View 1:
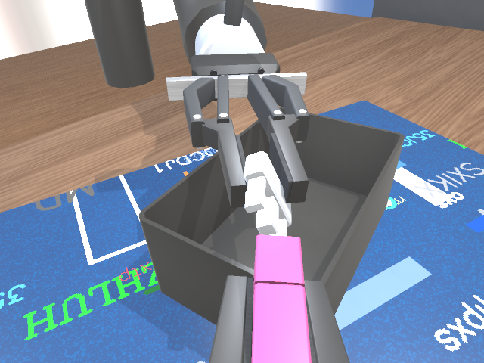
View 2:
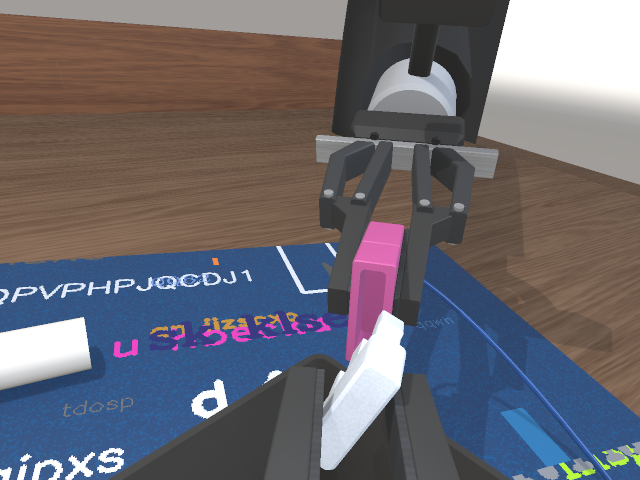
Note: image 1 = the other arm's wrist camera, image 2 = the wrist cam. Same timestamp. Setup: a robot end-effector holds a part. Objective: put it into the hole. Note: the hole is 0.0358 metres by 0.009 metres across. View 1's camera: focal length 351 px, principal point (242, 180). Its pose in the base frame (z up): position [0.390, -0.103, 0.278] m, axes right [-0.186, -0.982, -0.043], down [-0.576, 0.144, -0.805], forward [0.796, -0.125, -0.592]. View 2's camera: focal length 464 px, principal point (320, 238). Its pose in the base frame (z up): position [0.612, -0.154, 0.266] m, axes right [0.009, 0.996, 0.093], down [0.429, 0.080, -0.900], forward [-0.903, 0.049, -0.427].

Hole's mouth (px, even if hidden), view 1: (273, 271)
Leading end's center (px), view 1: (266, 230)
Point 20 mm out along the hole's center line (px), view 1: (273, 232)
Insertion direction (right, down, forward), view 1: [-0.06, 0.64, -0.77]
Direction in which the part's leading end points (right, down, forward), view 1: [-0.10, 0.64, -0.77]
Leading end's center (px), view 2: (368, 351)
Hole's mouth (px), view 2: (369, 316)
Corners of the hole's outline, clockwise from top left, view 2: (360, 268), (386, 272), (377, 359), (353, 355)
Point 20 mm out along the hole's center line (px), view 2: (360, 347)
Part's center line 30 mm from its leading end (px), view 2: (348, 416)
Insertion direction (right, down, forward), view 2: [0.23, -0.34, 0.91]
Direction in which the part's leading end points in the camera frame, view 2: [0.27, -0.34, 0.90]
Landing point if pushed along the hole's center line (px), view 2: (376, 317)
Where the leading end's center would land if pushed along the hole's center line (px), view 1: (266, 272)
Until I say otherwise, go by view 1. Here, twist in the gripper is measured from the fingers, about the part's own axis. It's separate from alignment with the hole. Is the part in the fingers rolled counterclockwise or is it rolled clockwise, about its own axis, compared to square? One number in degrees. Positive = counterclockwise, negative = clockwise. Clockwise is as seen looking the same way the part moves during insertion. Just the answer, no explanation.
-25
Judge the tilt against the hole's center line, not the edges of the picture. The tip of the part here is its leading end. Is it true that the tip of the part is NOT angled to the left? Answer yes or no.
no
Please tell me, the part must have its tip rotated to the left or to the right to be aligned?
To the right.
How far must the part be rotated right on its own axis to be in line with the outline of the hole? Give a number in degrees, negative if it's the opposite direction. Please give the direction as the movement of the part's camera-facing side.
25
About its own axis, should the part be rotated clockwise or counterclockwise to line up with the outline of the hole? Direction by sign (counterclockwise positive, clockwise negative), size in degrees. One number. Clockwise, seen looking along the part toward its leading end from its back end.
25
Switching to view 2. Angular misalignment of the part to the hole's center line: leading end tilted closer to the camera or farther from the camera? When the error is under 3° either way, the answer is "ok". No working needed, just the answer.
ok
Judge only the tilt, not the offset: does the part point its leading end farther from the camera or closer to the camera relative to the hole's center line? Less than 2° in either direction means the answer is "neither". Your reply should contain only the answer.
neither
